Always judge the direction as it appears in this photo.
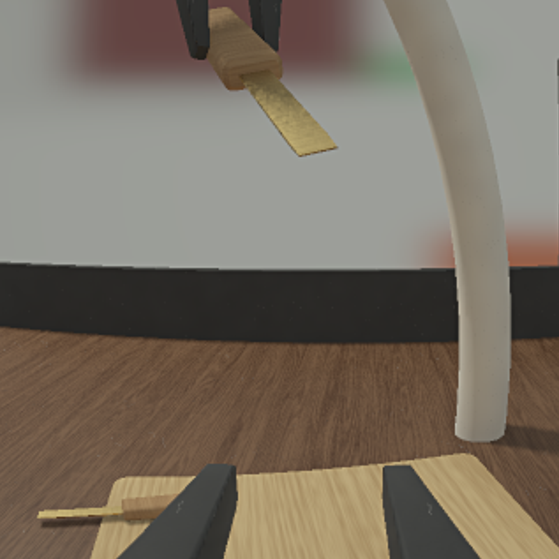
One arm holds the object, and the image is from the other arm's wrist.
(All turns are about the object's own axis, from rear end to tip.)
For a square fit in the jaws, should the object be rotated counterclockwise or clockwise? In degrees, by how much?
17° clockwise
